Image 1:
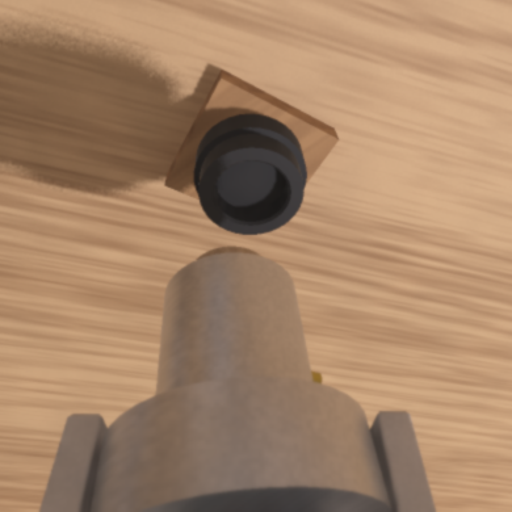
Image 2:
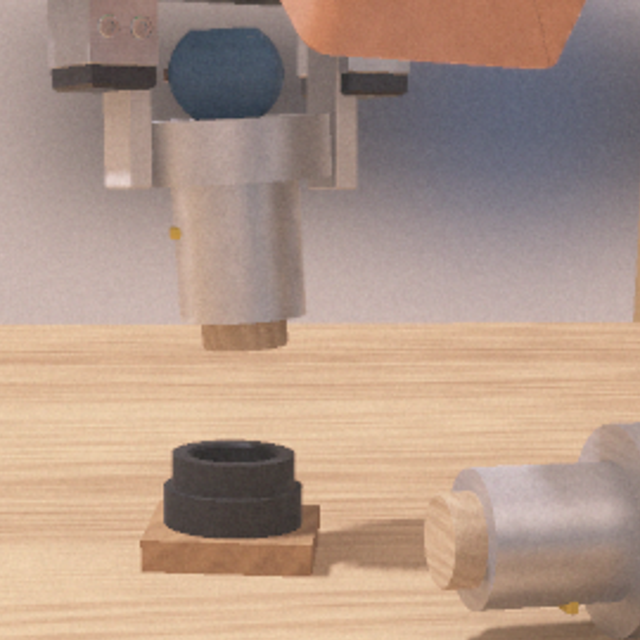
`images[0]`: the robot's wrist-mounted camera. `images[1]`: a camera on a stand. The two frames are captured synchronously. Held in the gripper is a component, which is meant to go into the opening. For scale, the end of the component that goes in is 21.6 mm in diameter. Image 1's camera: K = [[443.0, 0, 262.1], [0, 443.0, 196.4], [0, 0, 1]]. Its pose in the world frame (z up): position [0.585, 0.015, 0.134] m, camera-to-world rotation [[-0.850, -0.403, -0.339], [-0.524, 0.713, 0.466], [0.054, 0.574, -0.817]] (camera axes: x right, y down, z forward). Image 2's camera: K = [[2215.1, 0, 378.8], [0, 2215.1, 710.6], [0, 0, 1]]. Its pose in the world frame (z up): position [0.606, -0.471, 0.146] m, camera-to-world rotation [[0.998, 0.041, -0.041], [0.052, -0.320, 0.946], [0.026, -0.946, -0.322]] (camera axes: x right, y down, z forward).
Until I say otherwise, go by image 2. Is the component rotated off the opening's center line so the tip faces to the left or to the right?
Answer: Right

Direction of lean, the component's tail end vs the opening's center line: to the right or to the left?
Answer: Left

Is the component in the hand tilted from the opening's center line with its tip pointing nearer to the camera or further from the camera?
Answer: Nearer

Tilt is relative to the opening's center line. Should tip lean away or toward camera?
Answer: away

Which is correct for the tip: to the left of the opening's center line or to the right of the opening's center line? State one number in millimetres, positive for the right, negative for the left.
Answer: 2.9

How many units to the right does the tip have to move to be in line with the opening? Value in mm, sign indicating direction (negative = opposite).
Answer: -2.9

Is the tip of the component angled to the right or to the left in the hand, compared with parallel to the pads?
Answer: Right

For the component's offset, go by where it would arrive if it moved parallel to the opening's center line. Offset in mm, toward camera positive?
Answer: -9.4 mm
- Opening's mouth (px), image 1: [251, 194]
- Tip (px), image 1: [229, 274]
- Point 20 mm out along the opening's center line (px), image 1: [254, 238]
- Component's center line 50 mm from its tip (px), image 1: [241, 498]
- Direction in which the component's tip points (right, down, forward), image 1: [-0.10, -0.64, 0.77]
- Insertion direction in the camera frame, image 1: [-0.05, -0.57, 0.82]
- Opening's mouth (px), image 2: [233, 452]
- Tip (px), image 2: [245, 346]
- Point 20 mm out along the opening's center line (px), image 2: [233, 373]
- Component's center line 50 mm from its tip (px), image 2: [232, 143]
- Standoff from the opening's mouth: 25.2 mm
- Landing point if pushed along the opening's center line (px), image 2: [245, 445]
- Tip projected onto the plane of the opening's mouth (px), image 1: [230, 214]

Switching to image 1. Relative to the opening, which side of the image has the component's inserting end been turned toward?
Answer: Left

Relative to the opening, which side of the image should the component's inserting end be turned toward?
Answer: Right

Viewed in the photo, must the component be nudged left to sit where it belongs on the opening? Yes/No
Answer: No

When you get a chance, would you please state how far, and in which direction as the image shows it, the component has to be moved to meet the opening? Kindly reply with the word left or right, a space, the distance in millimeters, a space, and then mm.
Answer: right 6.6 mm
